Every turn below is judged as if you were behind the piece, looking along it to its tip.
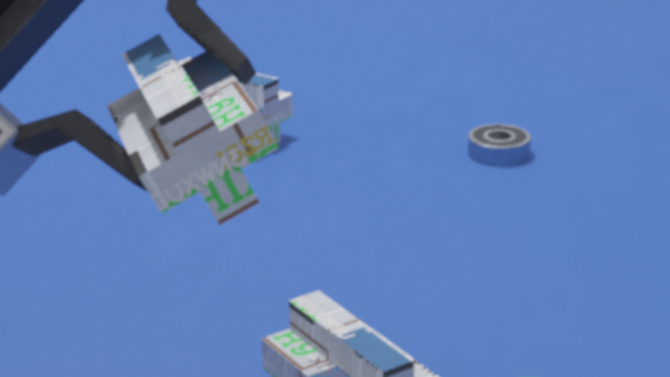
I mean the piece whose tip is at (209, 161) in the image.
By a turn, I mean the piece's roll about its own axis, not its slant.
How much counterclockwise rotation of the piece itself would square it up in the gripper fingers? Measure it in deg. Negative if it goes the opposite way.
-17
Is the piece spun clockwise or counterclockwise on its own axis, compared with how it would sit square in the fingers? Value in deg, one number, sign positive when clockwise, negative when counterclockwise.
-17
